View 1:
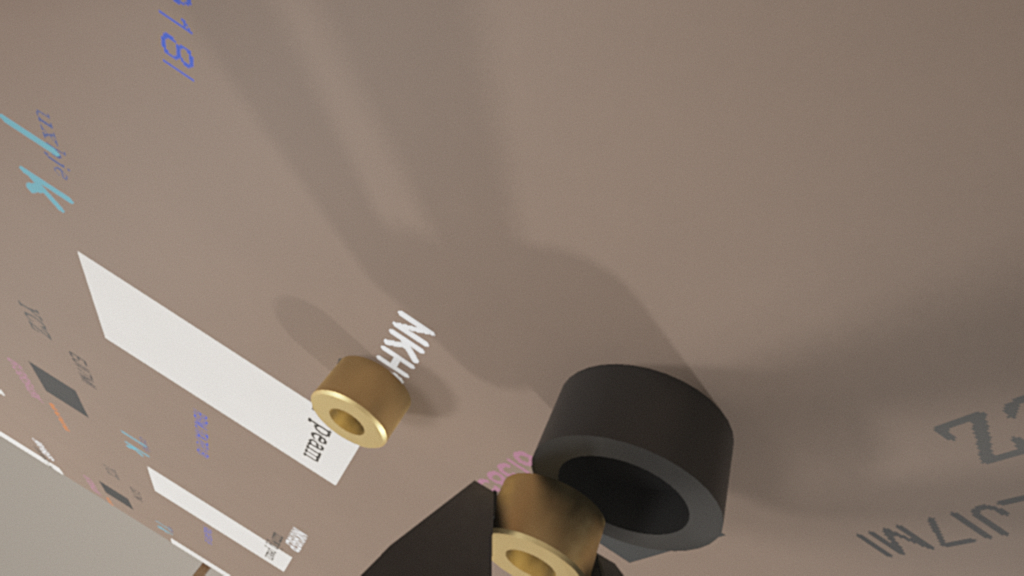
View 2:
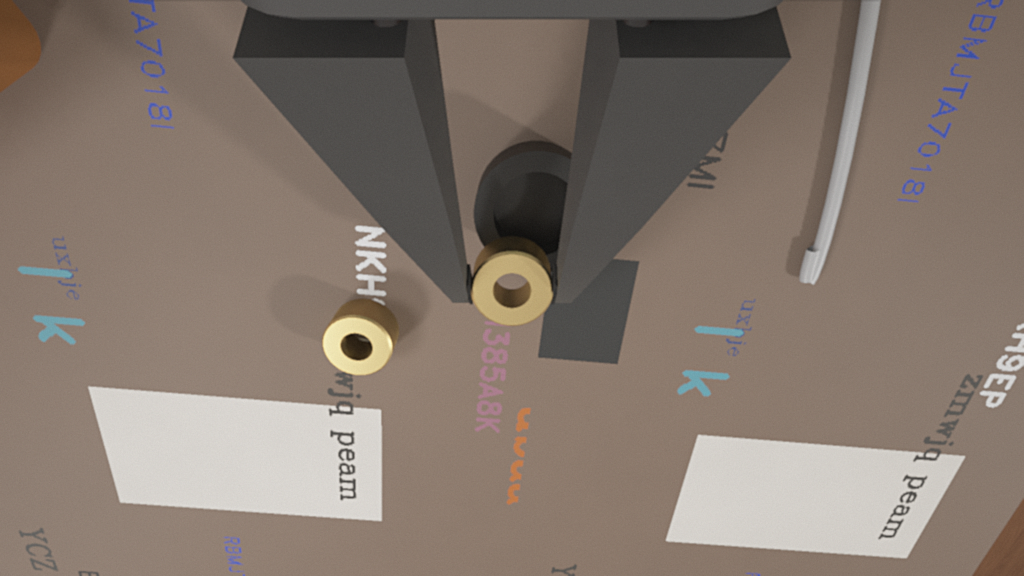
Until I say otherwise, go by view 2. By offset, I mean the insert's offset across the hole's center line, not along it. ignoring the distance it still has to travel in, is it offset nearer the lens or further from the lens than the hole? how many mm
further from the lens, 21 mm
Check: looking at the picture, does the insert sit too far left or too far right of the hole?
Too far left
